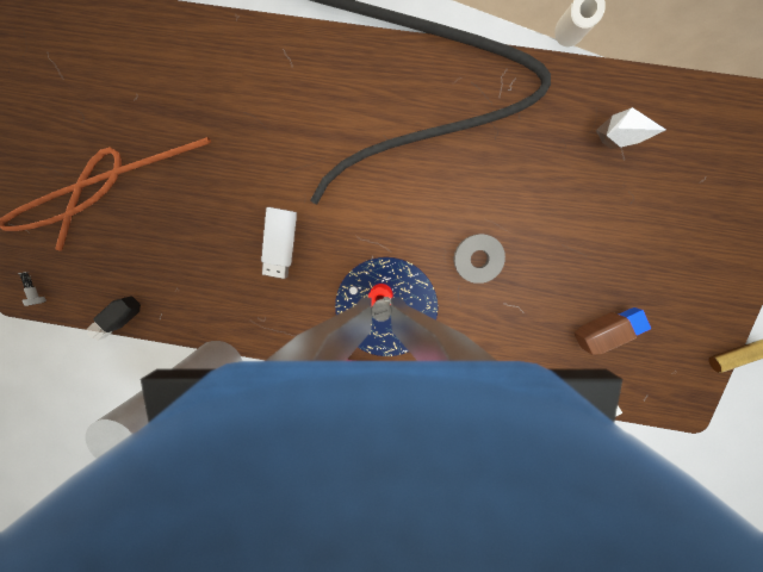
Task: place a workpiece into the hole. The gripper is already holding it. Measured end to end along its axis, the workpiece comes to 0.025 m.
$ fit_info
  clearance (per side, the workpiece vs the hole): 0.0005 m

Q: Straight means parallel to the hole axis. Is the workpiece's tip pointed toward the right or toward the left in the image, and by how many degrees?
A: Toward the right, 6°

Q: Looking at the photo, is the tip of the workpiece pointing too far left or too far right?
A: It's pointing too far right.

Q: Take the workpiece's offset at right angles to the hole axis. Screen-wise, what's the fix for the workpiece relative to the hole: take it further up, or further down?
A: Take it further down on the screen.

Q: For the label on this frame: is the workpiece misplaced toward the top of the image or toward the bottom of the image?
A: Top

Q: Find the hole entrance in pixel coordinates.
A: (380, 300)

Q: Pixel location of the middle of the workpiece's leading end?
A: (387, 300)

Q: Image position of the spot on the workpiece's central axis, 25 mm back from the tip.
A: (380, 311)

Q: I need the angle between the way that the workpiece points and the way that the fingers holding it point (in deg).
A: 9°

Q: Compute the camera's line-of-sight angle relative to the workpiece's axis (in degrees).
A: 16°

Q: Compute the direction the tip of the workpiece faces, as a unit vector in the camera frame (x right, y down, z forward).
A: [0.16, -0.19, 0.97]

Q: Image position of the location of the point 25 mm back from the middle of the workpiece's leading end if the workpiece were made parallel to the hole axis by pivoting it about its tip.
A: (385, 311)

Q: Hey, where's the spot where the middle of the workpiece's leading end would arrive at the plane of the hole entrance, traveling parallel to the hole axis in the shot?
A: (387, 296)

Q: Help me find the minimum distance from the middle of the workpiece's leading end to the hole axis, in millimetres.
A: 5.8 mm
